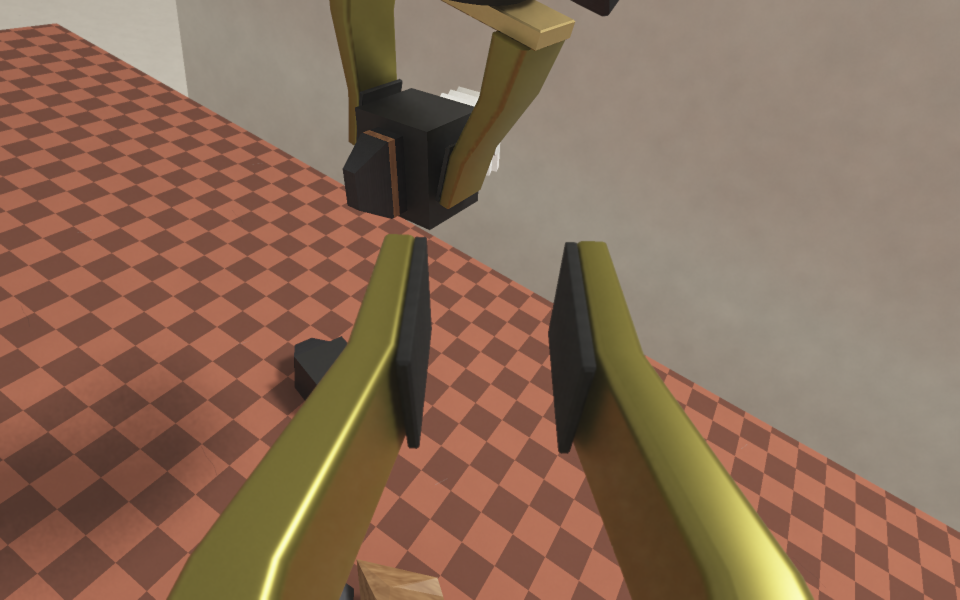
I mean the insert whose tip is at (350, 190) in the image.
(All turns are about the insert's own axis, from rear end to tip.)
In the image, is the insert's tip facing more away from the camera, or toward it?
Toward

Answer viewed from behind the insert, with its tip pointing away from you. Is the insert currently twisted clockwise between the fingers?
Yes

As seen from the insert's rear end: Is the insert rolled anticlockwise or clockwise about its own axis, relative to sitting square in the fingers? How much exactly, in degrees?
Clockwise, 14 deg

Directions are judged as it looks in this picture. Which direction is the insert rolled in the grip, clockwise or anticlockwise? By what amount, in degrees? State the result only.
Anticlockwise, 14 deg

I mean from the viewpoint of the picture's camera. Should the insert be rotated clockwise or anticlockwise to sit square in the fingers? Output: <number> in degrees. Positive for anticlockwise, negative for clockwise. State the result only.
-14
